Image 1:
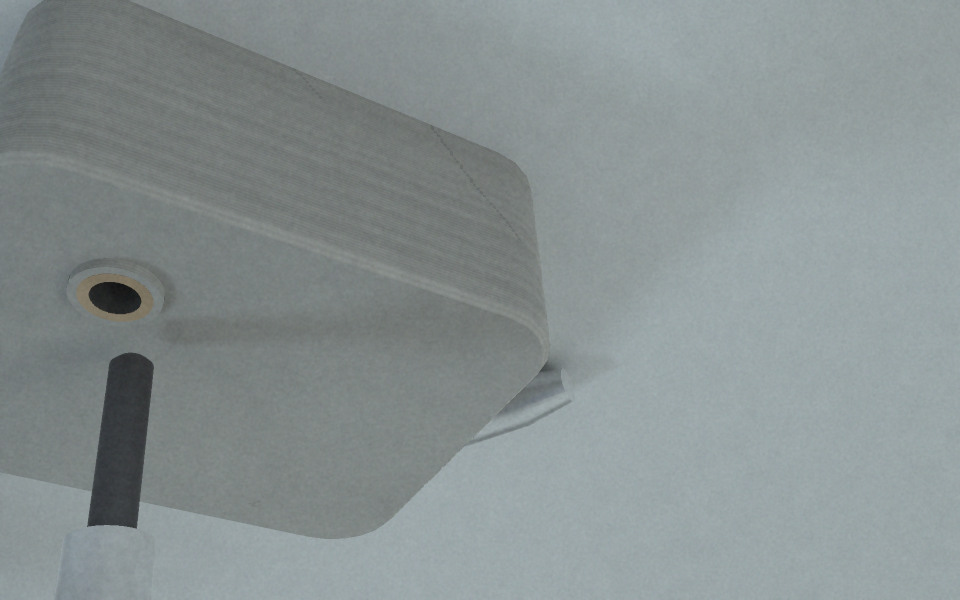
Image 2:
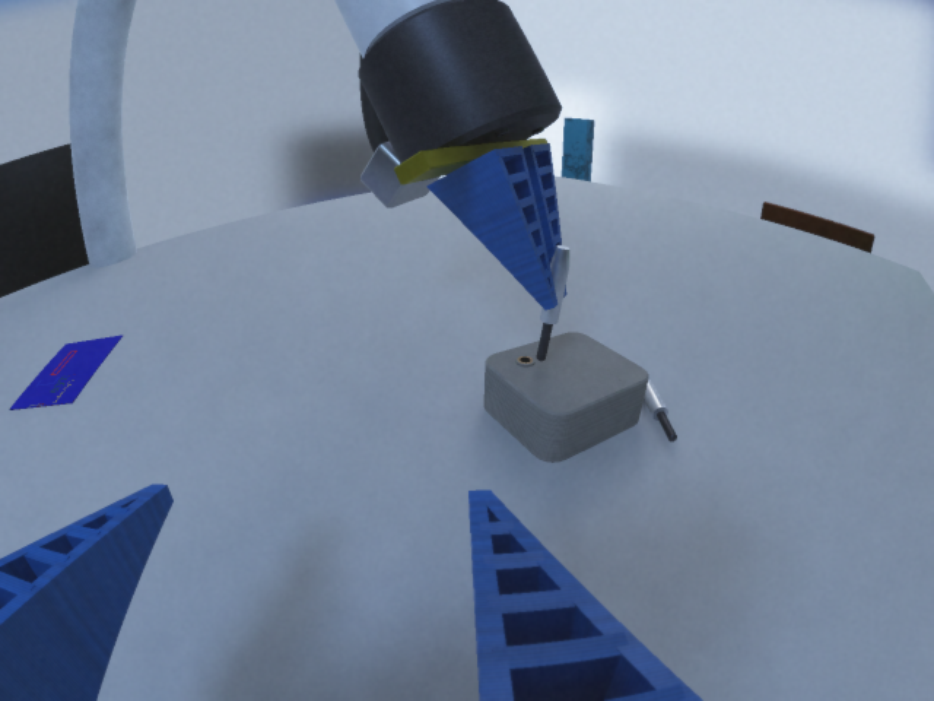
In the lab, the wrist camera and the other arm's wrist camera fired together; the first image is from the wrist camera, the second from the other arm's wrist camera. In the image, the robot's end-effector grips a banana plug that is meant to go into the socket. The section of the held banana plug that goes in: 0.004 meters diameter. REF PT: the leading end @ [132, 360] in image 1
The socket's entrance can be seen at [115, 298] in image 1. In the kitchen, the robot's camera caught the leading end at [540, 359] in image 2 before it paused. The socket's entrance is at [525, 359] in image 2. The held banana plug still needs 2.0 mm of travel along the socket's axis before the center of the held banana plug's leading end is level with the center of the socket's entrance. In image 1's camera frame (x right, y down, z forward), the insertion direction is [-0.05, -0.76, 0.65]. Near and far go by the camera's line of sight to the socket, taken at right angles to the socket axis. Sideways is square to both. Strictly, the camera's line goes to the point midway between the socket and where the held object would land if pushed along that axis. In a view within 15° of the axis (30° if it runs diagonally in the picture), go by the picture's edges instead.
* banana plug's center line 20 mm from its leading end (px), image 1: [107, 565]
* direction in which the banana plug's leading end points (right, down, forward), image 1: [-0.09, -0.82, 0.57]
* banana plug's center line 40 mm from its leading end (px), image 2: [559, 267]
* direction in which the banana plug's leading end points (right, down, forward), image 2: [-0.11, 0.87, 0.48]
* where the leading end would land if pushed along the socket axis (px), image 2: [540, 363]
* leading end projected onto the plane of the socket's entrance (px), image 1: [136, 343]
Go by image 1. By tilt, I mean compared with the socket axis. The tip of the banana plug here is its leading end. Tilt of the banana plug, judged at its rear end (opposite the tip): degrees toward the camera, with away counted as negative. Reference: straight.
-4°
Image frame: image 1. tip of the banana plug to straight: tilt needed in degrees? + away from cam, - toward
+4°
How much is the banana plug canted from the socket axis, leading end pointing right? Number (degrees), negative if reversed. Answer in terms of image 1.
-4
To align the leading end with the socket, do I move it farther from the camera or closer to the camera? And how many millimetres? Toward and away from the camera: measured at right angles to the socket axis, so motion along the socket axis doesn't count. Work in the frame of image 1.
closer, 6.2 mm
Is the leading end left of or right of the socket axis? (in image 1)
right
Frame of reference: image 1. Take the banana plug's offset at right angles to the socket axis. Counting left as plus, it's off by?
-2.7 mm
